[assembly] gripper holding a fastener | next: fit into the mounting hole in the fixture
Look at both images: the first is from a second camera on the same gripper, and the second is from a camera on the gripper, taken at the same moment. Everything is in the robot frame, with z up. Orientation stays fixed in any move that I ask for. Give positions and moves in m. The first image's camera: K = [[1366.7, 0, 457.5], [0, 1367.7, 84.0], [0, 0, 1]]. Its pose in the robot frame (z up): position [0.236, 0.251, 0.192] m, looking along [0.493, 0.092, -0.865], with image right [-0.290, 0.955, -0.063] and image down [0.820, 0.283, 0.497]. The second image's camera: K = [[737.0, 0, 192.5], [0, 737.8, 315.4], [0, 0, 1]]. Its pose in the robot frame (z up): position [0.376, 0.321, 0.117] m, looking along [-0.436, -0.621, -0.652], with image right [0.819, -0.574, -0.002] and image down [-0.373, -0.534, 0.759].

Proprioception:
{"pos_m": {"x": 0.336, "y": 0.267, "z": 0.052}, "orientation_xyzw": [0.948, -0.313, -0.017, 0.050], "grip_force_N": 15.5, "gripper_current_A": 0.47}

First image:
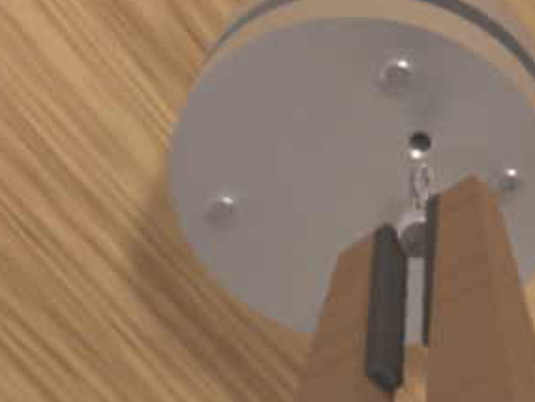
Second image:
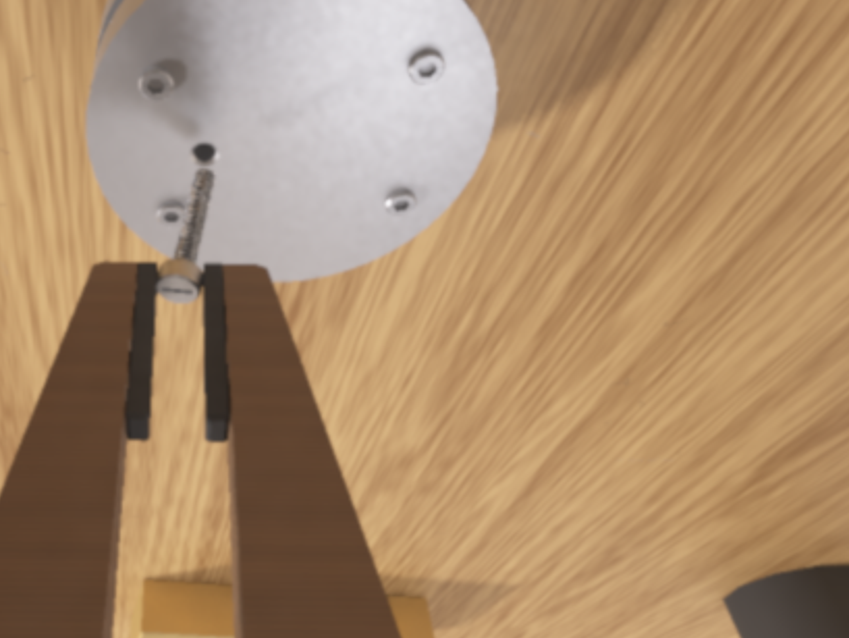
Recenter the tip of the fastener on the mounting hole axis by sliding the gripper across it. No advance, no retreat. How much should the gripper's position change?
{"x": -0.001, "y": -0.001, "z": 0.000}
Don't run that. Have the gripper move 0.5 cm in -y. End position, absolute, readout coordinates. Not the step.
{"x": 0.336, "y": 0.262, "z": 0.052}
